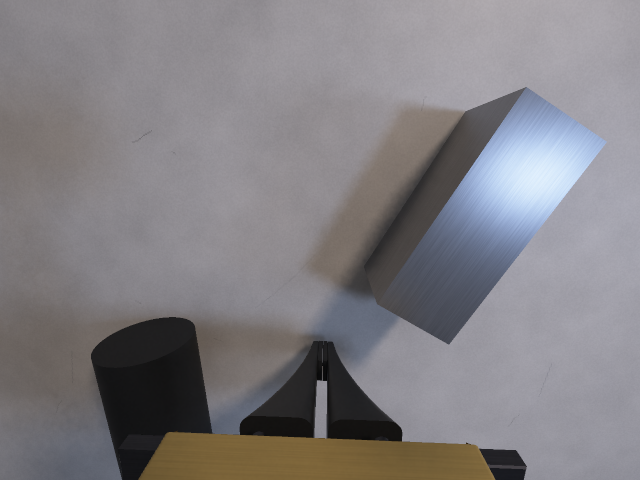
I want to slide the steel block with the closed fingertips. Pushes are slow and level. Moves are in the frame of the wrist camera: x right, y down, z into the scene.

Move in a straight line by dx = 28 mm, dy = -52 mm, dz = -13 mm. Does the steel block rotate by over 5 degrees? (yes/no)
yes
